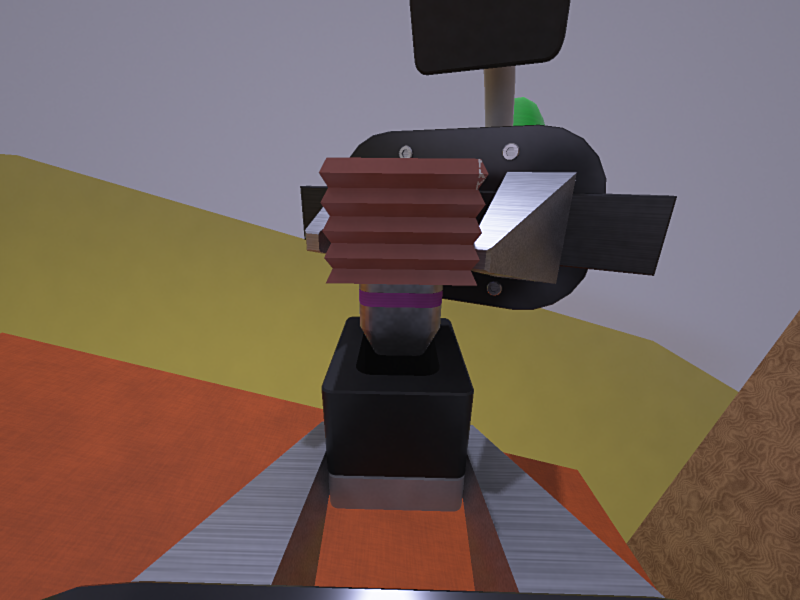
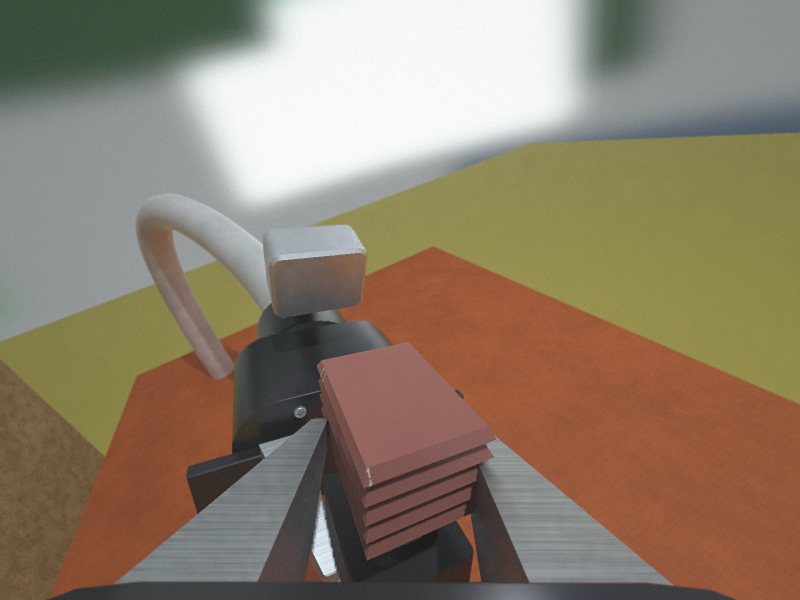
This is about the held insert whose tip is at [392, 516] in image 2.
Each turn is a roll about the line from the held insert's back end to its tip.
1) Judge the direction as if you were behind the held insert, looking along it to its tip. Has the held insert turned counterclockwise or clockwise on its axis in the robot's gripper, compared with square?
Counterclockwise

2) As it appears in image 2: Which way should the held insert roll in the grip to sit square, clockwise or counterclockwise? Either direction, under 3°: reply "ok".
Clockwise

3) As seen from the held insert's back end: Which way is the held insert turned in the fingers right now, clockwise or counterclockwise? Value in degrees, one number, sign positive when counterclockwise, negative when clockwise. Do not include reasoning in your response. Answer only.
23

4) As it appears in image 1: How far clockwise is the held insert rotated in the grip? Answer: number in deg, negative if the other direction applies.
-23
